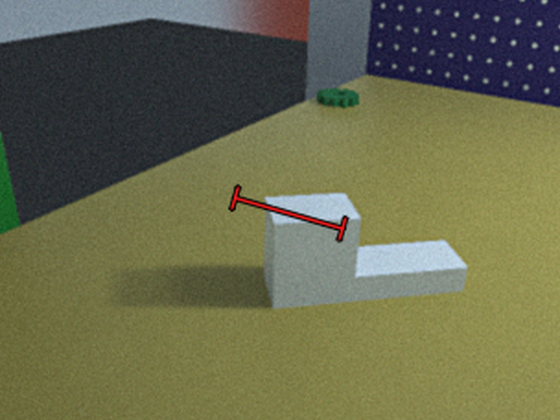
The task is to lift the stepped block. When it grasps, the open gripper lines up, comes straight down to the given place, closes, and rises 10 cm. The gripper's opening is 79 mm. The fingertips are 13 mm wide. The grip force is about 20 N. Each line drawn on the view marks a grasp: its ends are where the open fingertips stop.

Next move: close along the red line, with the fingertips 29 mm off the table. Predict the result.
A finger hits the stepped block on the way in.
